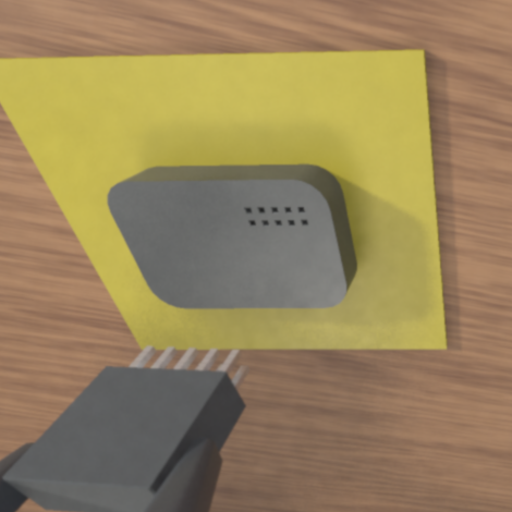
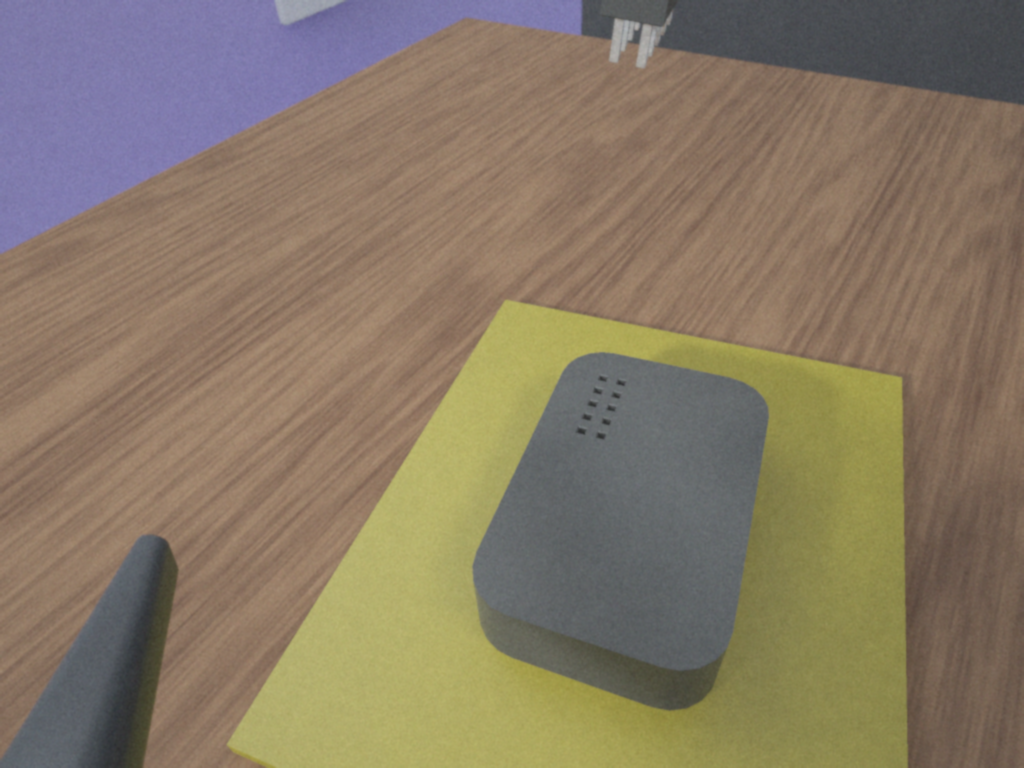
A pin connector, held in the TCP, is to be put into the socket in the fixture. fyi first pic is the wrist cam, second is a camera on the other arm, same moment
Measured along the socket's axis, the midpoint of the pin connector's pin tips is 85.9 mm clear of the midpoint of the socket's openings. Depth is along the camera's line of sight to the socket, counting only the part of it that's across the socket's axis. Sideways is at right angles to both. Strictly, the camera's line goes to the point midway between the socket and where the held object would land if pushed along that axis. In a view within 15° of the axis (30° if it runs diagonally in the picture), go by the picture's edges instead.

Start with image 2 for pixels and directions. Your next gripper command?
Swing the pin connector's tail end 5° left and 5° away from the camera, pivoting on its tip. Shift the pin connector 0.0030 m left and 0.0145 m towards the camera. Then push it straight in.
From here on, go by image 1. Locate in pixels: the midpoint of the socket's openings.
[276, 216]
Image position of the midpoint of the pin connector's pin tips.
[199, 358]
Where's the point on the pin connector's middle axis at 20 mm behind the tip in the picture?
[145, 430]
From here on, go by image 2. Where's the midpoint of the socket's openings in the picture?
[602, 405]
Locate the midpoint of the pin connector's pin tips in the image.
[641, 40]
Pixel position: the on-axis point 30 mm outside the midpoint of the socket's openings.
[607, 315]
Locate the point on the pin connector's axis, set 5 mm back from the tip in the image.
[645, 13]
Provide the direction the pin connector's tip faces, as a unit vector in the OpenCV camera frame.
[-0.03, 0.65, 0.76]
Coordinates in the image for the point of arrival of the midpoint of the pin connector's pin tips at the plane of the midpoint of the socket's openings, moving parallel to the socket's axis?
[616, 368]
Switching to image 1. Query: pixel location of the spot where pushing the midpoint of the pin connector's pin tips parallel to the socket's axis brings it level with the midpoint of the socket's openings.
[315, 215]
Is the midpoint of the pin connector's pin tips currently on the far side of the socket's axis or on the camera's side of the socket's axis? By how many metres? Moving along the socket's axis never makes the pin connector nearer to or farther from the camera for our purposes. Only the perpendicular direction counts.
Camera's side, 0.0113 m
